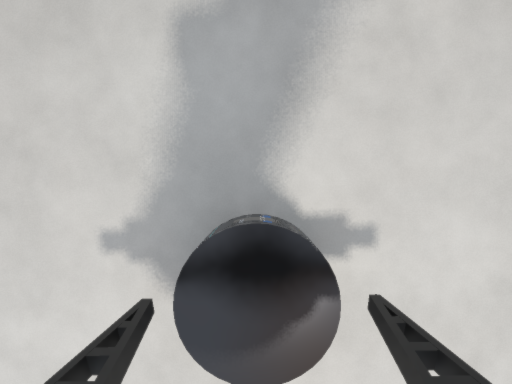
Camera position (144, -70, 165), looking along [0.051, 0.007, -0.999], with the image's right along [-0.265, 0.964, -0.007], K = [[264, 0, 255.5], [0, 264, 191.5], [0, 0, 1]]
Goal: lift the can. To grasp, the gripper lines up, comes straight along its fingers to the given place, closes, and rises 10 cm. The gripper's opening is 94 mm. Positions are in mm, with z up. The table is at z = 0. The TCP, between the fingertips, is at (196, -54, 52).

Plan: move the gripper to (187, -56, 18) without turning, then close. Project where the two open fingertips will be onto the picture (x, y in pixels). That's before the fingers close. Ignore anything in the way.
(177, 259) and (343, 255)

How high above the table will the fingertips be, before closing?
18 mm

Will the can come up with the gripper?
Yes
